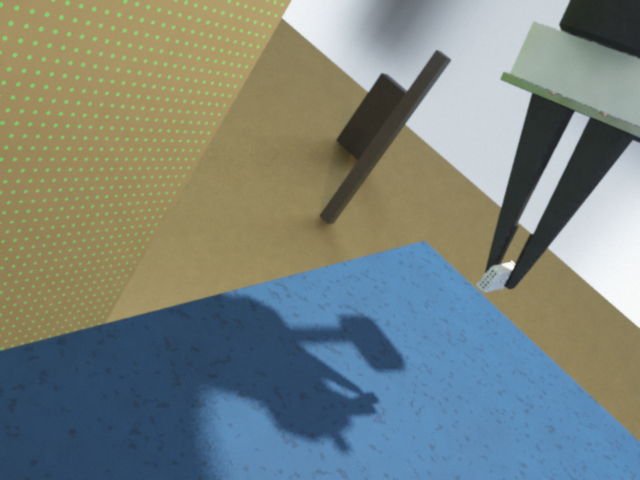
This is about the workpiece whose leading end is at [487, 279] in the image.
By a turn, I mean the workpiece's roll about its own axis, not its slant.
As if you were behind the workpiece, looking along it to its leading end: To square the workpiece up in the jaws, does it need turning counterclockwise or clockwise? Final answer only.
Clockwise
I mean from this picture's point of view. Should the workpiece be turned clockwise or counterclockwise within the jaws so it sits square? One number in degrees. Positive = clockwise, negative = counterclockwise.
-14
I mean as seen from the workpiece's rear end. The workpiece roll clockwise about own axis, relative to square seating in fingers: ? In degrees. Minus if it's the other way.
-14
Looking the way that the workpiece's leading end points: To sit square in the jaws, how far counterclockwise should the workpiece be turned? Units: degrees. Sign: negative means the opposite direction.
-14
